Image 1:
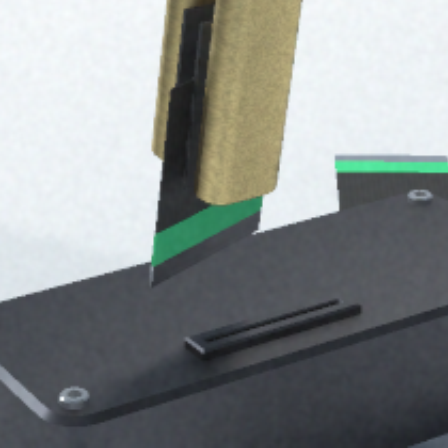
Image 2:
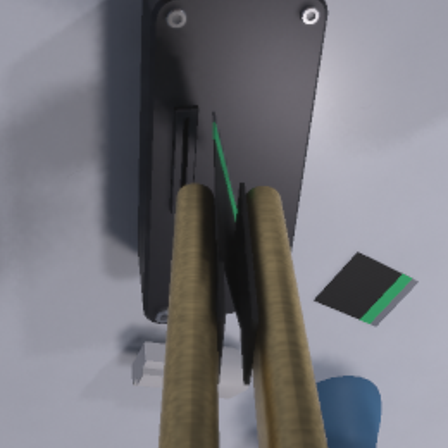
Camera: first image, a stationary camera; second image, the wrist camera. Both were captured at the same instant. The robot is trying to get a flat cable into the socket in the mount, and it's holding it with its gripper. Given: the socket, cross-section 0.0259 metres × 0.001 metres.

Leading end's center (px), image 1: (205, 257)
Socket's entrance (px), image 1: (274, 320)
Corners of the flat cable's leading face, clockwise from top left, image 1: (150, 285), (254, 229), (256, 231), (153, 286)
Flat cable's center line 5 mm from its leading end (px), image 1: (208, 231)
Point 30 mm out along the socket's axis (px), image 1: (275, 145)
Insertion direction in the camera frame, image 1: [0.02, 0.96, 0.28]
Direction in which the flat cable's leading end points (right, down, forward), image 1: [-0.08, 0.90, 0.43]
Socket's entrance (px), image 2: (184, 163)
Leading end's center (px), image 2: (225, 158)
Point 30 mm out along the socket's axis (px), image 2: (208, 263)
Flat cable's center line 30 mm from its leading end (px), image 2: (231, 270)
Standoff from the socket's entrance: 10.1 mm
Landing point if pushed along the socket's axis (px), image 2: (215, 132)
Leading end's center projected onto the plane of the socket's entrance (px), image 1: (205, 315)
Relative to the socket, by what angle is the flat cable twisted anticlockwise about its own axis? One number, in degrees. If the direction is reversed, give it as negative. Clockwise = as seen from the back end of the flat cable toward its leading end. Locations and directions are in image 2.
16
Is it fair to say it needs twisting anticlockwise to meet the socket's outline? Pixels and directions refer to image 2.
No
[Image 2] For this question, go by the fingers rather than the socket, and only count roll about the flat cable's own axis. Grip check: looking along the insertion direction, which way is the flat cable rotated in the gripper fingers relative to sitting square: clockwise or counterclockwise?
Counterclockwise
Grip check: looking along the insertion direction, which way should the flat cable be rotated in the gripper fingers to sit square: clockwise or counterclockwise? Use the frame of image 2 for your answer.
Clockwise
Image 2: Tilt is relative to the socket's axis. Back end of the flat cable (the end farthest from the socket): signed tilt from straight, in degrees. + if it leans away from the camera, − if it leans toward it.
-3°
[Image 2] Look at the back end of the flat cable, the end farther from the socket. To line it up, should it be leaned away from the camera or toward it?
Away
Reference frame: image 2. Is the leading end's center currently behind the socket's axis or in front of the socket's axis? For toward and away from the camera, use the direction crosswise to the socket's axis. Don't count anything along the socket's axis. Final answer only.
In front
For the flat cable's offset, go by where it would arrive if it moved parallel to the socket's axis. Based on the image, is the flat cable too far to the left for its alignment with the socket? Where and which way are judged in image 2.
No
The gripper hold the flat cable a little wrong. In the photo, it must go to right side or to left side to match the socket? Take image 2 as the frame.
Left side
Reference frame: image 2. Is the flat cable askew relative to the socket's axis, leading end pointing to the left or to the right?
Right
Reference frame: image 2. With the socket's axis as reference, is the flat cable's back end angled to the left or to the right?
Left
